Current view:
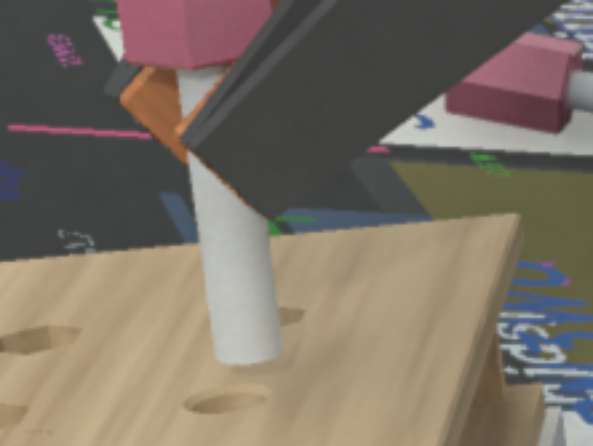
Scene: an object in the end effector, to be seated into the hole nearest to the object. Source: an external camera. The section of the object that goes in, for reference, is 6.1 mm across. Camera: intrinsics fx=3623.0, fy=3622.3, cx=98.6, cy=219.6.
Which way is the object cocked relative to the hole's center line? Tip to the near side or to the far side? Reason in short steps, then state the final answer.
If it were straight, the object would be seen about 73° from end-on
It's seen about 70° from end-on
Its back end leans 73 - 70 = 3° to the near side, so its tip points to the far side
So: Far side
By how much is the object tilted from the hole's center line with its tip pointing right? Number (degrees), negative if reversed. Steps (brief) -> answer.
Tip at (249, 352)
30 mm back along its center line: (206, 26)
If it were straight, that would be at (199, 23)
The difference has a component of 6.1 px right
At about 11.61 px/mm, that's 6.1 / 11.61 = 0.5 mm
Its back end leans asin(0.5 / 30) = 1° that way, so its tip points left
So: -1
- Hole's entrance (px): (227, 398)
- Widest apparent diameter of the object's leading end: 68 px
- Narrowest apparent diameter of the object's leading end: 23 px
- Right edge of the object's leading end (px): (283, 347)
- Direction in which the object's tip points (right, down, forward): [0.14, 0.94, 0.30]
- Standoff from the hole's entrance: 3.6 mm
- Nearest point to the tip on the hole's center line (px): (221, 360)
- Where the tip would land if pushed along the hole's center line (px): (255, 390)
